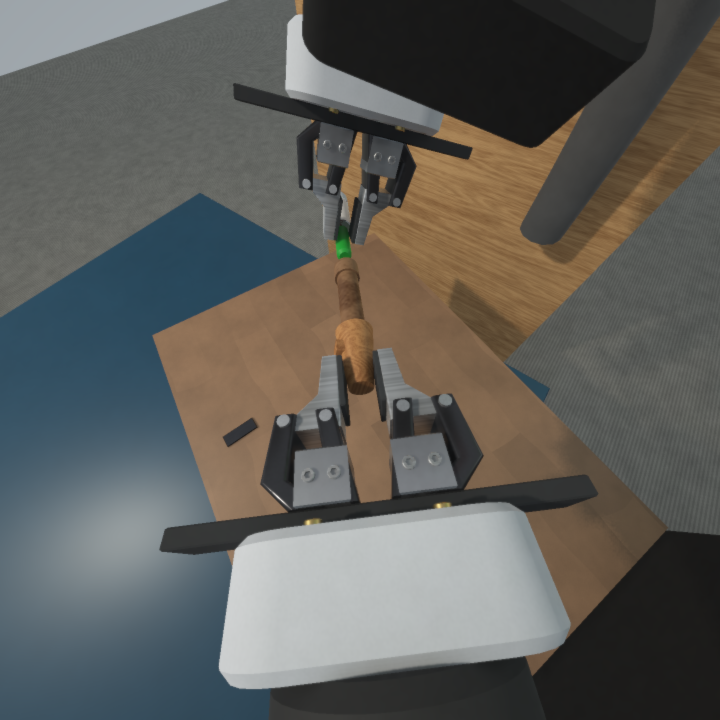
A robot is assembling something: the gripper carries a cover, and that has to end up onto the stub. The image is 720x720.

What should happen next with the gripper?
It's lined up and straight, so push it straight on.
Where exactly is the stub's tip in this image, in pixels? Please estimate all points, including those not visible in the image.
(344,256)
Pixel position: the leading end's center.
(345,267)
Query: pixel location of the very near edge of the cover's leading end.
(344,257)
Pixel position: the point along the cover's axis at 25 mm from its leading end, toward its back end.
(349,294)
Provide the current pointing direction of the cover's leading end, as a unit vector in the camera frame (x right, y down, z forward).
[-0.10, -0.78, 0.62]
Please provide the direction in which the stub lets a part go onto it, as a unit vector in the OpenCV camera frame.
[-0.10, -0.78, 0.62]
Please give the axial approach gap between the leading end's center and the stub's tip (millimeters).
12
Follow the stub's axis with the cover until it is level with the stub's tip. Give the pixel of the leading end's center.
(344,256)
